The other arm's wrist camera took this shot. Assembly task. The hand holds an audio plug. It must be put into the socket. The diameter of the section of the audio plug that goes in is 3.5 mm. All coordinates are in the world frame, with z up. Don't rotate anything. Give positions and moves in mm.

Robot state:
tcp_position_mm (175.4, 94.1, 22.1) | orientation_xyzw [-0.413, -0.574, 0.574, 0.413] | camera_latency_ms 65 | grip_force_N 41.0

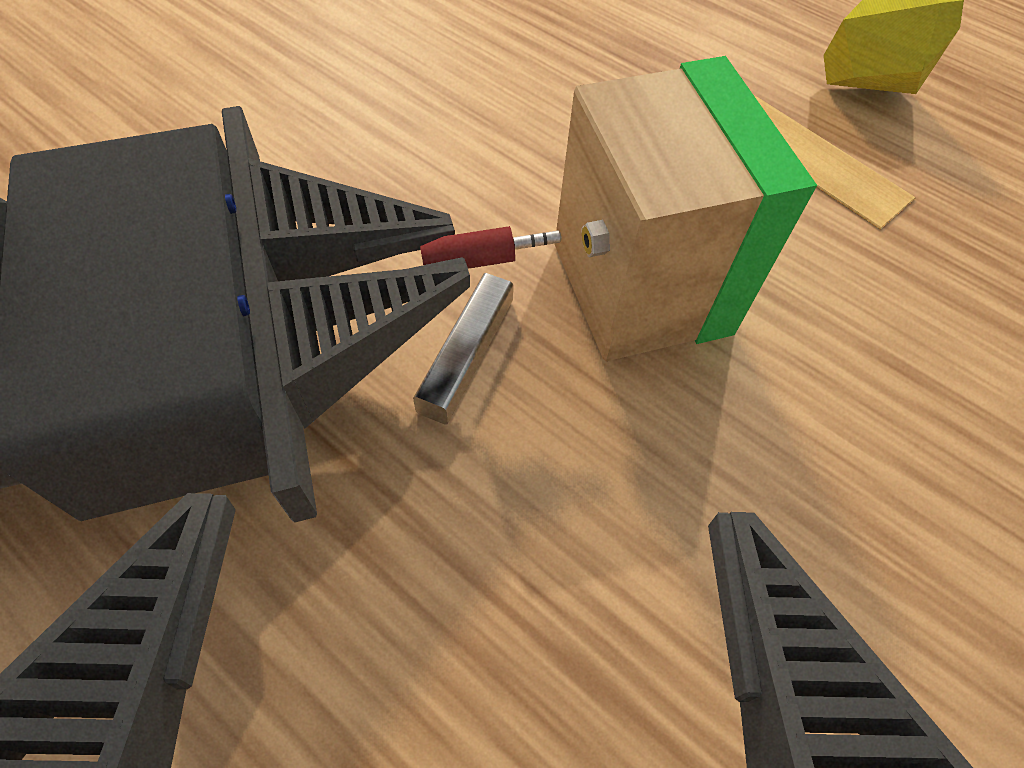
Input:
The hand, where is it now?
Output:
(175.4, 94.1, 22.1)
